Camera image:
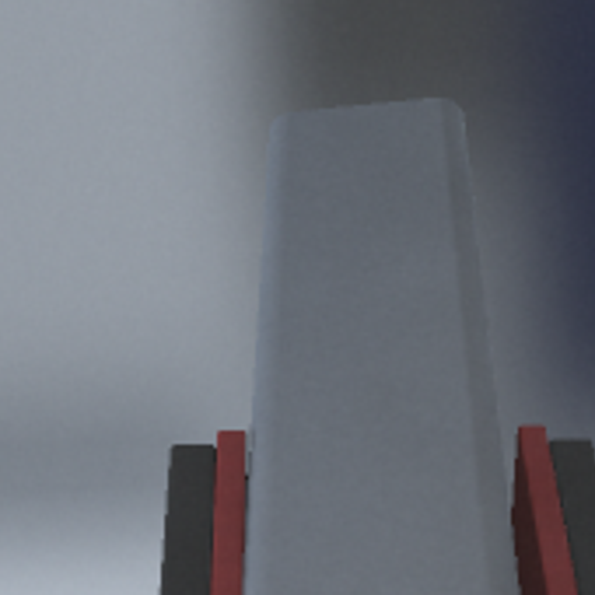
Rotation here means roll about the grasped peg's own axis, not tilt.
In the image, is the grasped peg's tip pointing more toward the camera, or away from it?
Away

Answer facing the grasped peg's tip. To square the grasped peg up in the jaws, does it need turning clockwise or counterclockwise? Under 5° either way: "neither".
Counterclockwise
